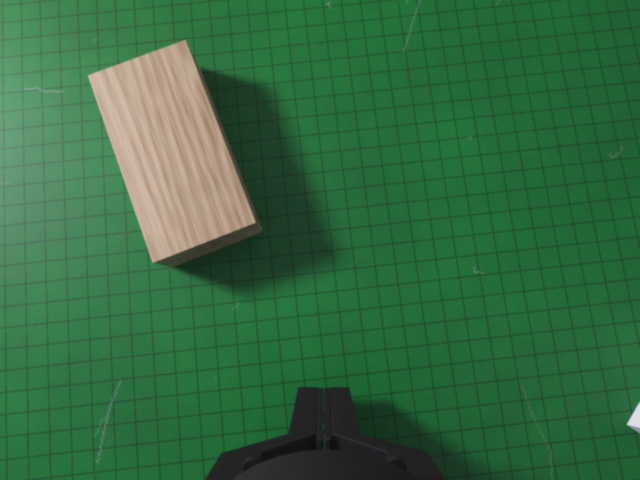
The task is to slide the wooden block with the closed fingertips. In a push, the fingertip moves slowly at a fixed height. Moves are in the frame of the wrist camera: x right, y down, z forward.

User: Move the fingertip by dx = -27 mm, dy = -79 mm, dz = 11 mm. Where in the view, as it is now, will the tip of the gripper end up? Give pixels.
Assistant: (252, 184)

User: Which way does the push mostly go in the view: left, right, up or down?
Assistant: up

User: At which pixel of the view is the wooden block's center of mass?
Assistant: (178, 156)

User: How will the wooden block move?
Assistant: It slides, and turns counterclockwise by about 15° (seen from above).
